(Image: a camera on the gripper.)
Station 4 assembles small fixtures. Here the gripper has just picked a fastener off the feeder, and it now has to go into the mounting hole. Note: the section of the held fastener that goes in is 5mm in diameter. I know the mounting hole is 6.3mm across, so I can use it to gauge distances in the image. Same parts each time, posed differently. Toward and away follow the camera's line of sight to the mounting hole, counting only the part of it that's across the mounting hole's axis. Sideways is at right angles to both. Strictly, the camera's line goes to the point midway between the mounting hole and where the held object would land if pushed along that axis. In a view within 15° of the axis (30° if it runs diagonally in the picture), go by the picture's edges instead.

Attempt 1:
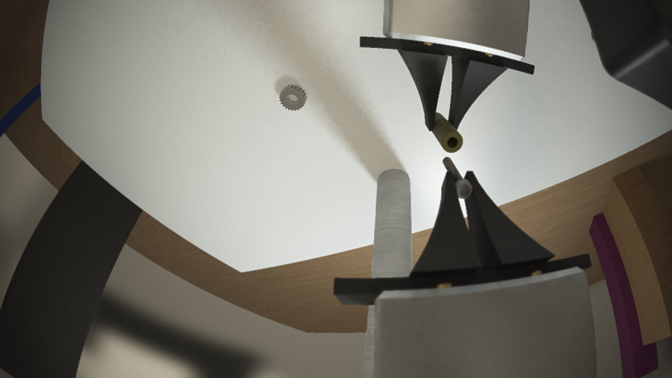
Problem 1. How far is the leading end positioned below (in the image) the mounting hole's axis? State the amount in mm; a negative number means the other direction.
8.2
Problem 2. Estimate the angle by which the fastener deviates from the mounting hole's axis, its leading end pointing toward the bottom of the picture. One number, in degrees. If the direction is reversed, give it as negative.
1
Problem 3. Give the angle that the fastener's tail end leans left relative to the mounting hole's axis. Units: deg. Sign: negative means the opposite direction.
1
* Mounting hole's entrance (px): (452, 142)
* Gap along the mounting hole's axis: 5.9 mm

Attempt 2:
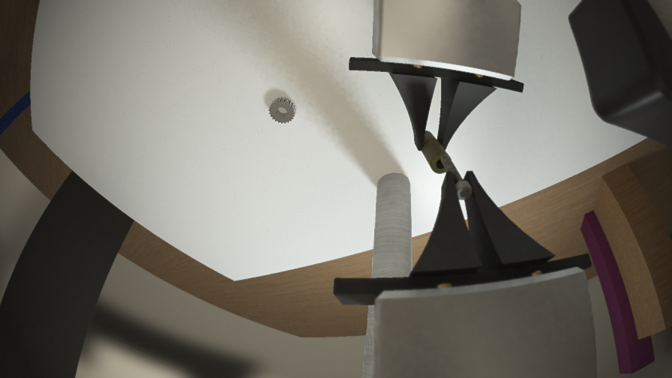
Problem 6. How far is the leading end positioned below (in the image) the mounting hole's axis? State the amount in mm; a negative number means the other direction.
-5.1
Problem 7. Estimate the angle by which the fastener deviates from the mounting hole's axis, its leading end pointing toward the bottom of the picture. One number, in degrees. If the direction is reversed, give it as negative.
-3
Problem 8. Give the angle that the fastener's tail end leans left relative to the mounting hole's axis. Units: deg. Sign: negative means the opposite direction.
1
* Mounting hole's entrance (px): (441, 164)
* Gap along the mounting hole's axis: 4.1 mm

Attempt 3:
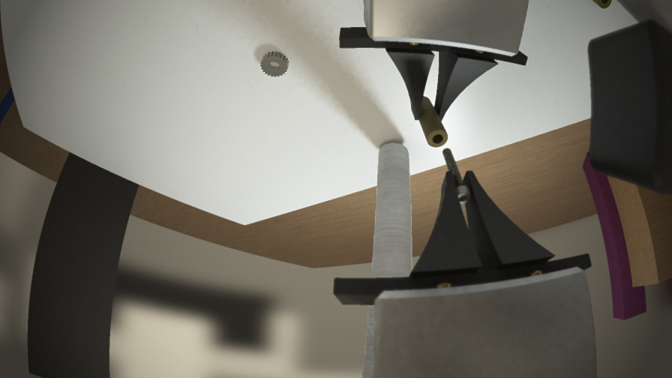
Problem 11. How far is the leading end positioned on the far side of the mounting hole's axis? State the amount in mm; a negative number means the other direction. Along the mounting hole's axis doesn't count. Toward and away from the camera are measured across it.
-0.1
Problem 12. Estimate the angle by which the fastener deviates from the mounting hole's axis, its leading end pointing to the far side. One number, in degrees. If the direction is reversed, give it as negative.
1
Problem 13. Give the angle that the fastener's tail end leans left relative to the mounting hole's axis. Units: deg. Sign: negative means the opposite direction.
1
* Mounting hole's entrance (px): (437, 139)
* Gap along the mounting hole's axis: 11.9 mm

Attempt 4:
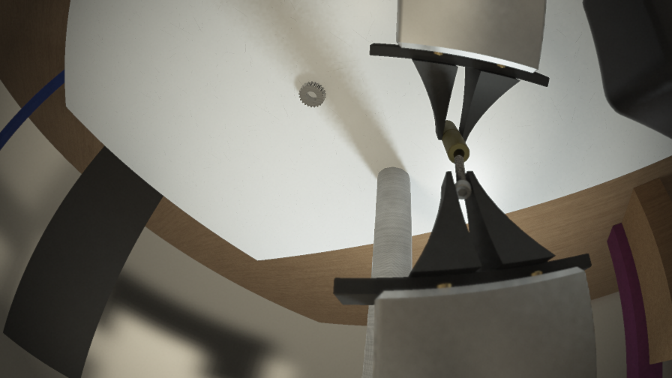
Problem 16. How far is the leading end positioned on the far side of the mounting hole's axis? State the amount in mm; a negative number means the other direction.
1.1
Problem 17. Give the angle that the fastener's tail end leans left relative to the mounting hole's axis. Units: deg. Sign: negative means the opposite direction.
7
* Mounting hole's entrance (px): (459, 154)
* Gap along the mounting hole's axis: 2.9 mm

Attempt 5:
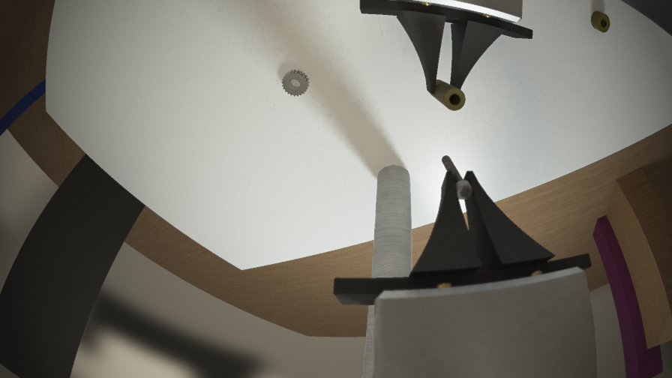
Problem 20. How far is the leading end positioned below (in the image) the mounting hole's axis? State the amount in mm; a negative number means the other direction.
29.7
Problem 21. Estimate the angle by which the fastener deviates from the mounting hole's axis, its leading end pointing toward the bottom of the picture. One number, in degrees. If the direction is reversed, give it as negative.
-2
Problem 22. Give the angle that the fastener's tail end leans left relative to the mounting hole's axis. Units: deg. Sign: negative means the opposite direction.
-1
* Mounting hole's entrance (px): (454, 99)
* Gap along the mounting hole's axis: 10.6 mm

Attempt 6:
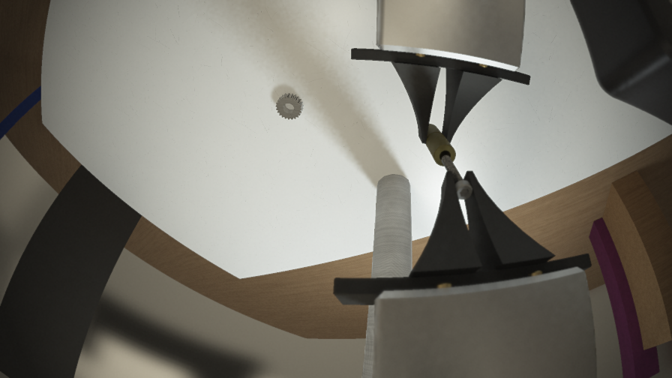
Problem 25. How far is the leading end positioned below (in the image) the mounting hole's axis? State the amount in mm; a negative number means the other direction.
1.2
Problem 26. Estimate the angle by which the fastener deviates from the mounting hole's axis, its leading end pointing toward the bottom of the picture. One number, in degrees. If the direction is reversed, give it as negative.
-2
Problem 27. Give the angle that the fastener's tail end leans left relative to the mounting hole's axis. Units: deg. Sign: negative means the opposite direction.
-1
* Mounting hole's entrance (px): (445, 155)
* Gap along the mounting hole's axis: 1.7 mm

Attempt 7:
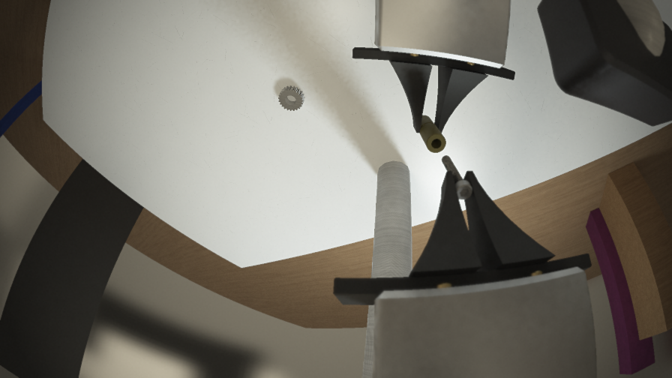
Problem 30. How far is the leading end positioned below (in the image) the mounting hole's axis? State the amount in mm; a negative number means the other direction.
0.0
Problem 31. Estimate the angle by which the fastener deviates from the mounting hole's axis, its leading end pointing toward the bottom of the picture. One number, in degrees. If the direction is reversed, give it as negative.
0
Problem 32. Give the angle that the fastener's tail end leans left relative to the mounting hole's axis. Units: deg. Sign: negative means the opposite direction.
0
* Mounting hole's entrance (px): (436, 143)
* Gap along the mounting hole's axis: 21.0 mm

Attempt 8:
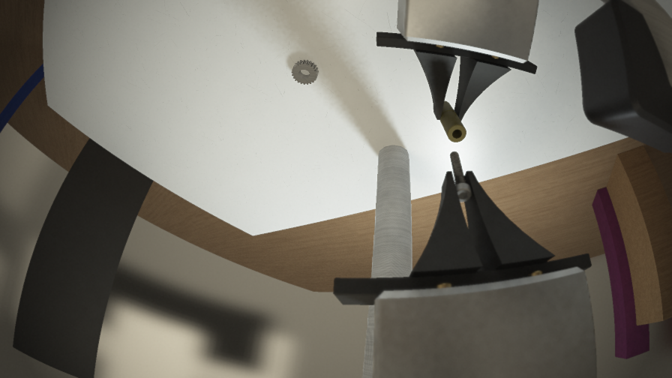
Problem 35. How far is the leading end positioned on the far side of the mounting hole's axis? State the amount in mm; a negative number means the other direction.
-5.4
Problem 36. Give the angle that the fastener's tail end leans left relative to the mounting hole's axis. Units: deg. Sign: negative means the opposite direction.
5
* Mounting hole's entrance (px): (457, 134)
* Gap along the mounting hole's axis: 25.3 mm
